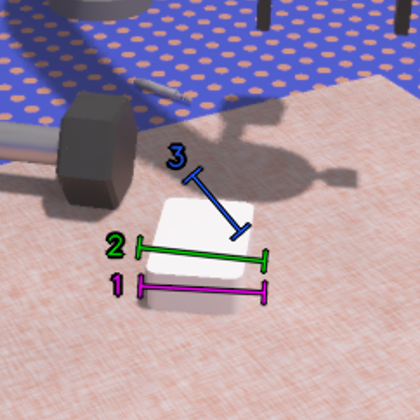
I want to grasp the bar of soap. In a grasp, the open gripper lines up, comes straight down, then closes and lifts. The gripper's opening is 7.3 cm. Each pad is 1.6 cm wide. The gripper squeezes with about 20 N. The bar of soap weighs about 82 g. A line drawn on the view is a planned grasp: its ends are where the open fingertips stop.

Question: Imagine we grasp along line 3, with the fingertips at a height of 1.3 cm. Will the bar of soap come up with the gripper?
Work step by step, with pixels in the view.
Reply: Open fingertips: [192, 175] and [240, 231]
Way in: a finger hits the bar of soap at [232, 225].
Answer: No
